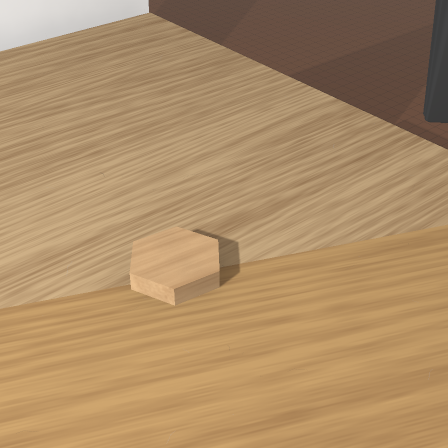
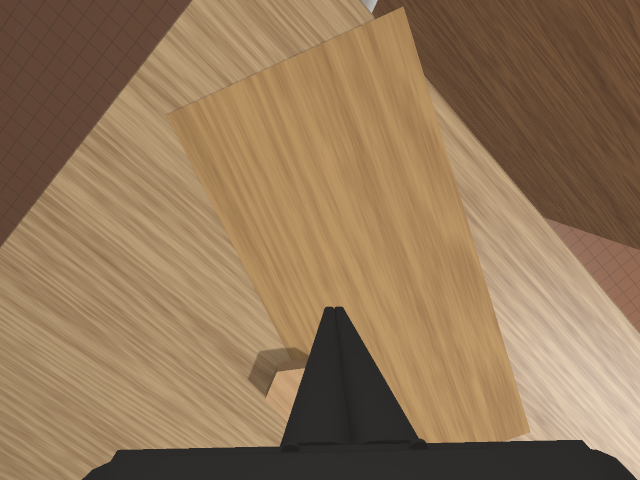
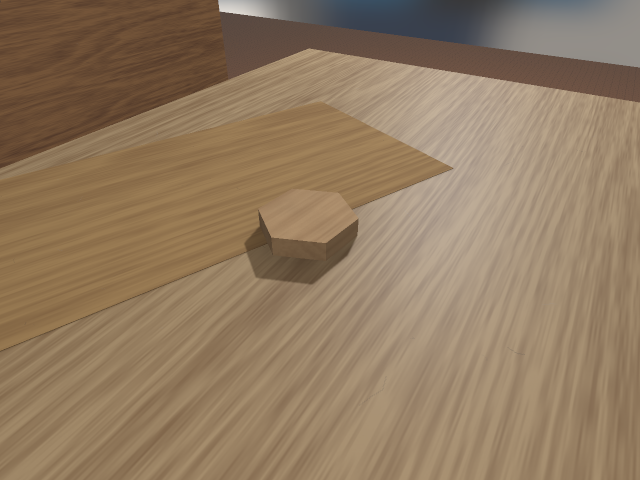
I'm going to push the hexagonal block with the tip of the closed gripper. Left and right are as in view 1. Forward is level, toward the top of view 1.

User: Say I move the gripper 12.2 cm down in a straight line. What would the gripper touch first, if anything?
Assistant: Nothing
